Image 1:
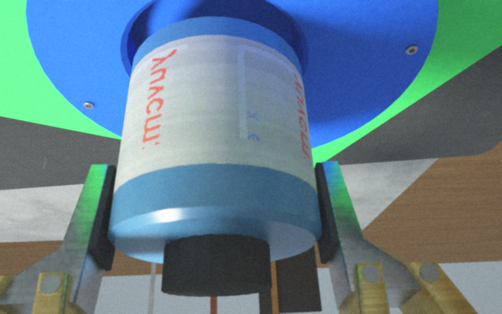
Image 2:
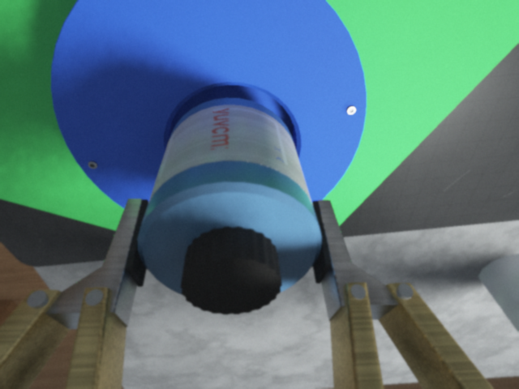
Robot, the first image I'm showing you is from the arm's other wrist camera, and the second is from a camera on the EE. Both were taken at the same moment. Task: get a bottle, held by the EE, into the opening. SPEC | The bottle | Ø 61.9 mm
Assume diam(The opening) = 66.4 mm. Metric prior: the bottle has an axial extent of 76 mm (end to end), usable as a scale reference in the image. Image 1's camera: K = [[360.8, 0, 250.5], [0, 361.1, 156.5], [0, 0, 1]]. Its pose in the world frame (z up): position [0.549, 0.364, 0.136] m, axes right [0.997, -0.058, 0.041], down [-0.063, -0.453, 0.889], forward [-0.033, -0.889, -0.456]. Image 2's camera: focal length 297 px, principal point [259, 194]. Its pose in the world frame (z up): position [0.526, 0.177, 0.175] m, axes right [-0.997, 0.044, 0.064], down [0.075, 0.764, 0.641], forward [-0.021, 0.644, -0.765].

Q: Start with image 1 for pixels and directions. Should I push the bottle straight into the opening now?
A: Yes. It's lined up and straight, so guide it straight in.
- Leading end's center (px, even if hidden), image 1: [218, 78]
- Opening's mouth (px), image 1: [216, 66]
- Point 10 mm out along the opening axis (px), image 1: [216, 87]
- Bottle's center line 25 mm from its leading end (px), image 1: [218, 135]
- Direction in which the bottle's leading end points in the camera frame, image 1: [-0.04, -0.89, 0.46]
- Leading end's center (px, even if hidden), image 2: [232, 156]
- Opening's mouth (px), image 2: [233, 150]
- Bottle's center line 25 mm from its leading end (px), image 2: [232, 187]
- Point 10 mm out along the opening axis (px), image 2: [233, 161]
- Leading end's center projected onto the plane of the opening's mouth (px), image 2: [232, 150]
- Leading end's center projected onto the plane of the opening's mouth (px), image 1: [218, 66]
